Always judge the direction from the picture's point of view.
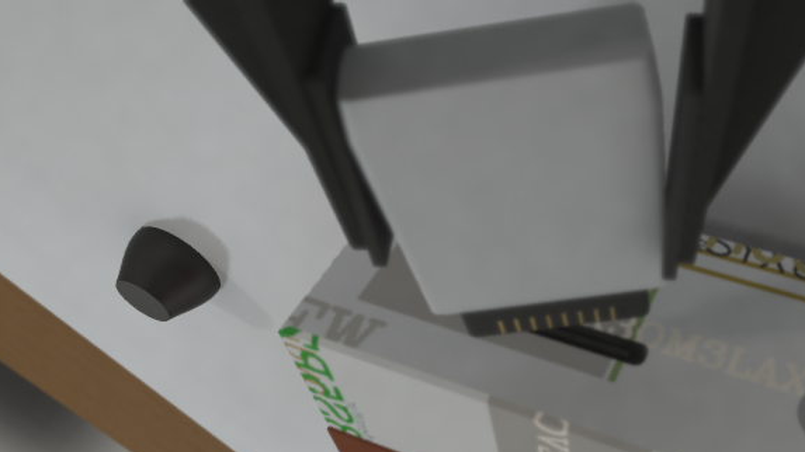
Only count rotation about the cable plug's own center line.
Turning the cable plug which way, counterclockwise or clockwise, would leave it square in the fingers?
Clockwise
